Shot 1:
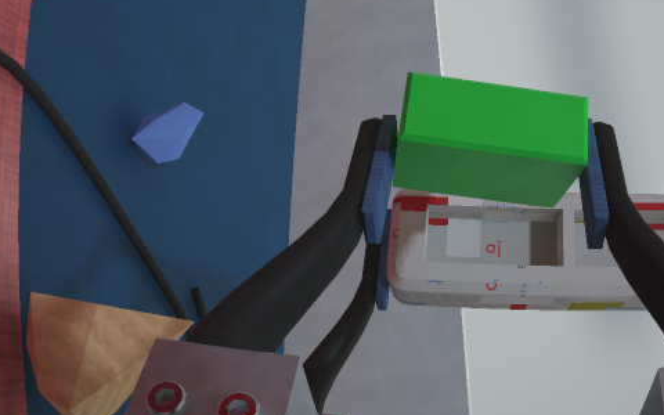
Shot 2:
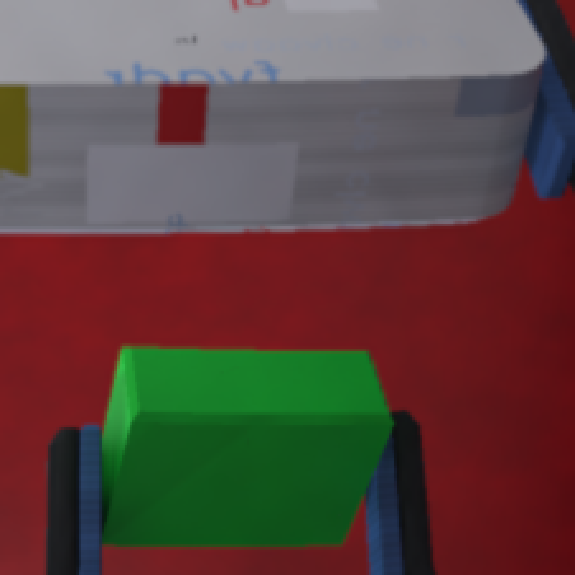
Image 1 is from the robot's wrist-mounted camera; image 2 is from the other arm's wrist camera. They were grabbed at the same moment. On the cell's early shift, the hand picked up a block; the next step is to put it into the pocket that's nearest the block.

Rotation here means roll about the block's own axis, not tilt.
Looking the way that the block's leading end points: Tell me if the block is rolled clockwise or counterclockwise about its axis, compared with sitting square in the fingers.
clockwise

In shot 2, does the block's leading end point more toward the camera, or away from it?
toward

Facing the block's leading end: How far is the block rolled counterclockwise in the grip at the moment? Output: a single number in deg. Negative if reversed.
3
